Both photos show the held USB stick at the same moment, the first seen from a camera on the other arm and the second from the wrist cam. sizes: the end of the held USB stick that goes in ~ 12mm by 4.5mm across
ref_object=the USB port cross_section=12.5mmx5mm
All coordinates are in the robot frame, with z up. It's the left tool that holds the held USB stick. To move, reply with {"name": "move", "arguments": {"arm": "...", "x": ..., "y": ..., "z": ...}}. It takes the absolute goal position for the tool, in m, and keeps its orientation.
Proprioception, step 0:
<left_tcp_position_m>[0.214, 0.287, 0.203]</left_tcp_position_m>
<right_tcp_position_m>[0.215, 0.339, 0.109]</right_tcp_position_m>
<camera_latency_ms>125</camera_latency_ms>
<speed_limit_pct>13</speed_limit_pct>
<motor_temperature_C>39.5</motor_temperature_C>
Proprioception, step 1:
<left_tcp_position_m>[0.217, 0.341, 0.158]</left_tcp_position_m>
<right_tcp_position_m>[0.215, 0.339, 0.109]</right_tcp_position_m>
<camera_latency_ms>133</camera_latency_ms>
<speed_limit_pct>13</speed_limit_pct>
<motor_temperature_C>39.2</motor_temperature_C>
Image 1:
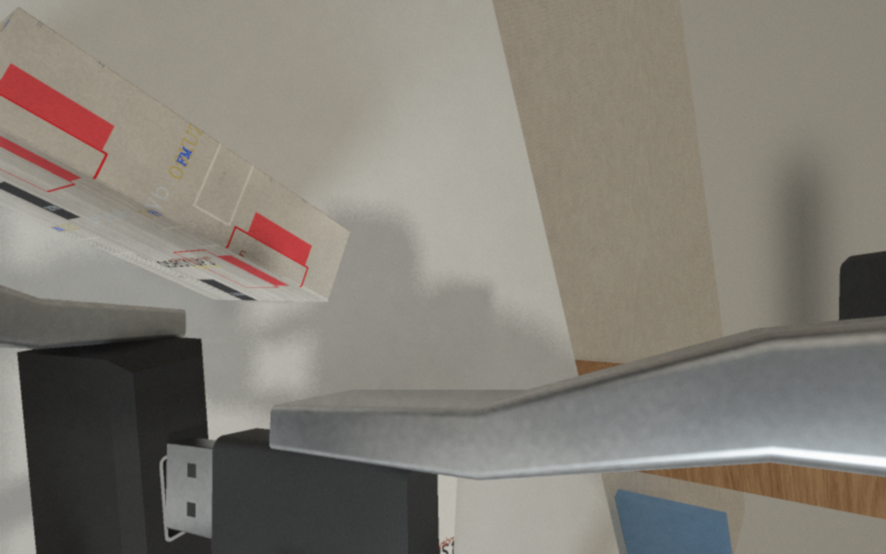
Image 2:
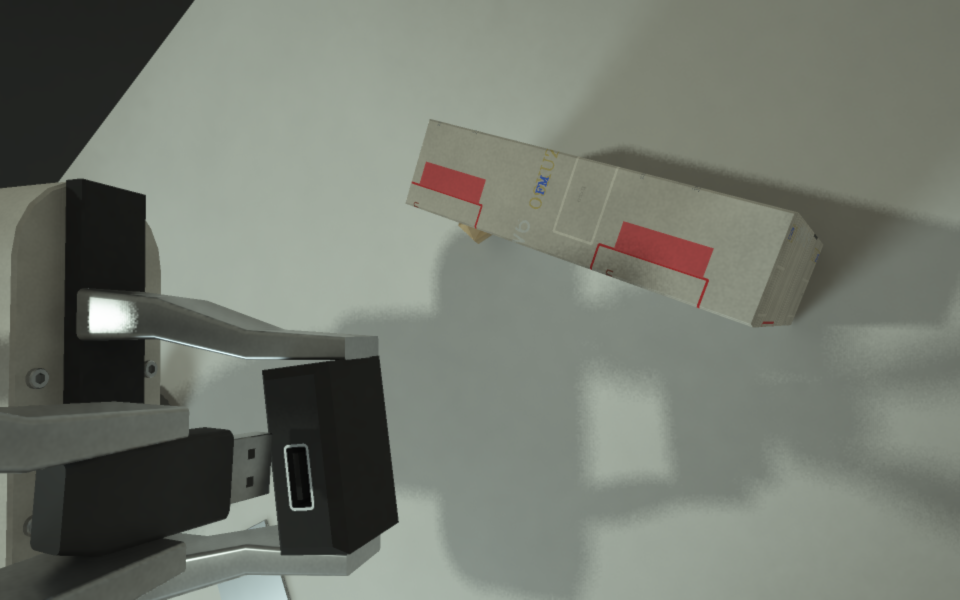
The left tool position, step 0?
[0.214, 0.287, 0.203]
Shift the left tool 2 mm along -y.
{"name": "move", "arguments": {"arm": "left", "x": 0.217, "y": 0.339, "z": 0.158}}
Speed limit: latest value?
13%
